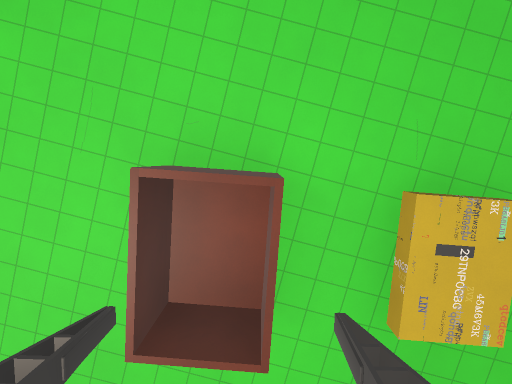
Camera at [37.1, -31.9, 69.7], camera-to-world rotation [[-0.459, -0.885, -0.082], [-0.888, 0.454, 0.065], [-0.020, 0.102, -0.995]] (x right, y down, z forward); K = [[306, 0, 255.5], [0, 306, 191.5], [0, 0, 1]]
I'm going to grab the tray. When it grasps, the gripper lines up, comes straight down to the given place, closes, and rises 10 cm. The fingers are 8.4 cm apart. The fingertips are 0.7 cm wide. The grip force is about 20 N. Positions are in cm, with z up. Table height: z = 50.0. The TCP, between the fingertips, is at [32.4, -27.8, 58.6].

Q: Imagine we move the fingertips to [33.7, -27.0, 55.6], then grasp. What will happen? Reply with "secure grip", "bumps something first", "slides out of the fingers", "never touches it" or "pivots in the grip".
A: secure grip
